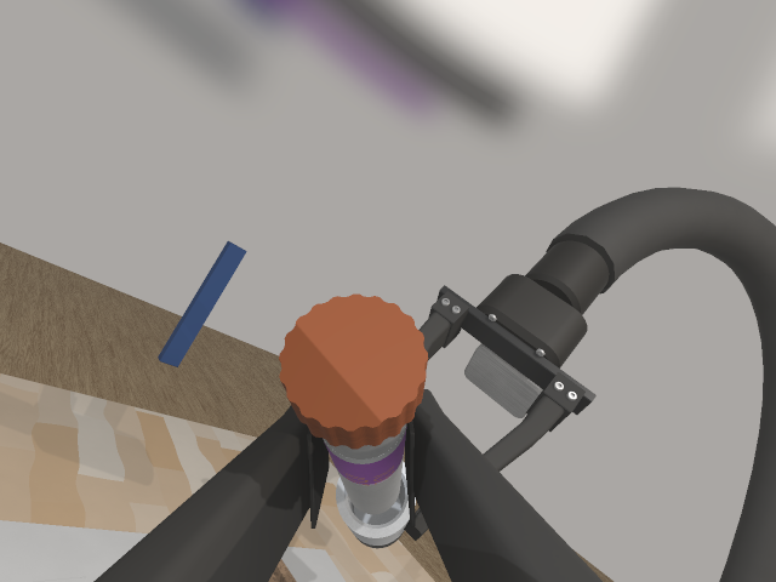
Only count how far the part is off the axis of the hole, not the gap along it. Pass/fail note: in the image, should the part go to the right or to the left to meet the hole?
To the right
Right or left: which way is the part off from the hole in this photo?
It's off to the left.
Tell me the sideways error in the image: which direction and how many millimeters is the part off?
Left, 0.9 mm
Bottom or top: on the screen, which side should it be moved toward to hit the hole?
bottom
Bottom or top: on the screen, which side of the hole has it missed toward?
top
